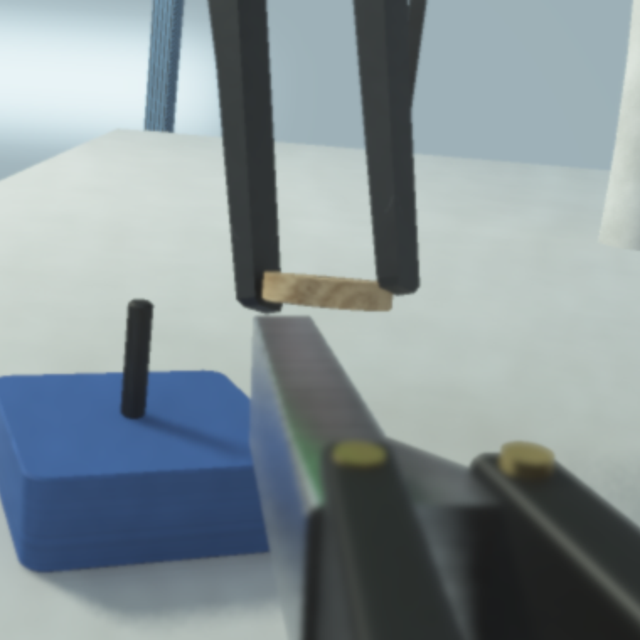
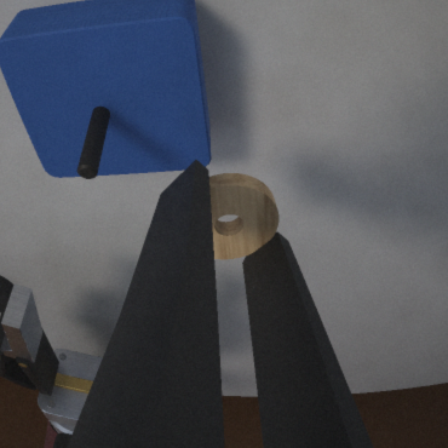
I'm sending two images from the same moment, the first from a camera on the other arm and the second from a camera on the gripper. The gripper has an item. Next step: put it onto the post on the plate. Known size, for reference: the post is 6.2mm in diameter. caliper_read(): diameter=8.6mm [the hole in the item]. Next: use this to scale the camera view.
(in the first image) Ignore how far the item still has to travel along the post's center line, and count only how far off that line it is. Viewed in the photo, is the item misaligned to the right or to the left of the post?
Right
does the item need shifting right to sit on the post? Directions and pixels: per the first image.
no
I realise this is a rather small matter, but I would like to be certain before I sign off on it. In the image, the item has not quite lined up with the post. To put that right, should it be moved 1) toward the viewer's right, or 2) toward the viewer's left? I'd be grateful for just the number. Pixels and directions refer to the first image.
2
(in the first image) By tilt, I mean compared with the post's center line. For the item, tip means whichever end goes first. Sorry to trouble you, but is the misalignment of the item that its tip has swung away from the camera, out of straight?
No
